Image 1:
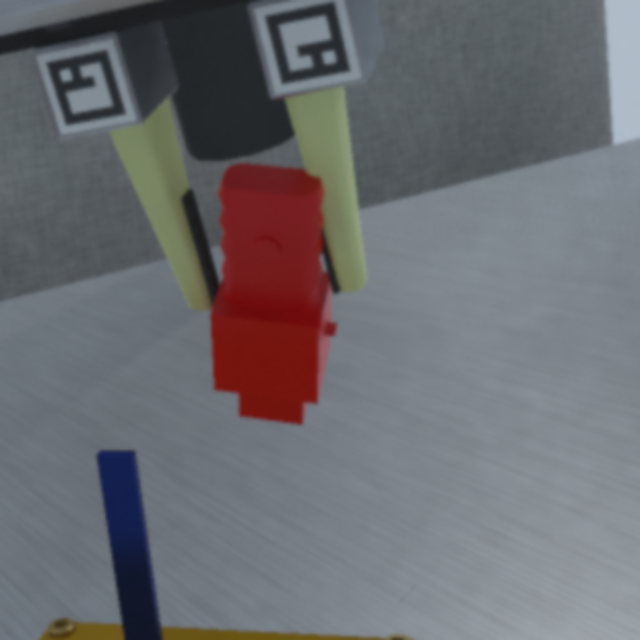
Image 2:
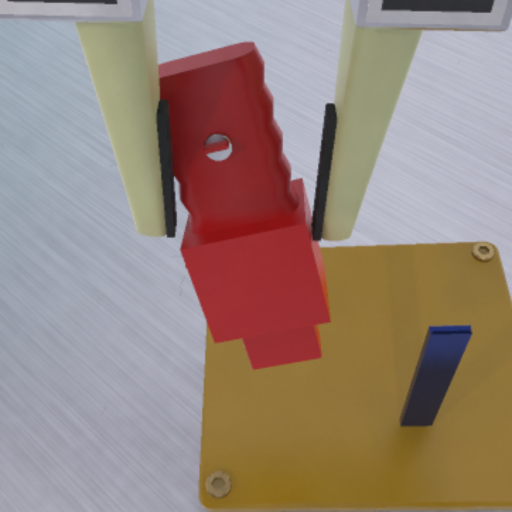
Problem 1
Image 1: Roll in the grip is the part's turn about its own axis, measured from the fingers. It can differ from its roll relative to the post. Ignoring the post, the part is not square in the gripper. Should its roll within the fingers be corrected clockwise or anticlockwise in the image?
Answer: Anticlockwise

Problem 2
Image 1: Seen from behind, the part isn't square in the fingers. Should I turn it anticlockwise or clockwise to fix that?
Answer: anticlockwise

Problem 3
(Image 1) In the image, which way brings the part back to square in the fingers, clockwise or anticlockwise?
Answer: anticlockwise

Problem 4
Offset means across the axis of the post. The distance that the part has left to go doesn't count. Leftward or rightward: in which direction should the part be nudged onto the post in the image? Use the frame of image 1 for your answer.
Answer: Leftward

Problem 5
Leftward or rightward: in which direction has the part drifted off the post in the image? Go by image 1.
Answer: Rightward

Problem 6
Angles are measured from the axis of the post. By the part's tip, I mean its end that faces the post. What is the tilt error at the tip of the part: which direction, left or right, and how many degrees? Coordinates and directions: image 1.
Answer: Left, 2.6°

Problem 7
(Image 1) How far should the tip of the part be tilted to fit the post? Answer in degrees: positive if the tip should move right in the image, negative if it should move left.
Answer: +2.6°

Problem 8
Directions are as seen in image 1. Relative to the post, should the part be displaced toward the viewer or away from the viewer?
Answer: Away from the viewer

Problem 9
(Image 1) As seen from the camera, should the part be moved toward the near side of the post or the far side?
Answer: far

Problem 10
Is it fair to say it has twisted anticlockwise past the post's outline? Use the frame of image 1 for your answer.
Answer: Yes

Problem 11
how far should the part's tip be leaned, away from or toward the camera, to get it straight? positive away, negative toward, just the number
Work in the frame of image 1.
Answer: -25.7°

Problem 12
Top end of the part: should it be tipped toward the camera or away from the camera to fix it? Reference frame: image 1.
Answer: away
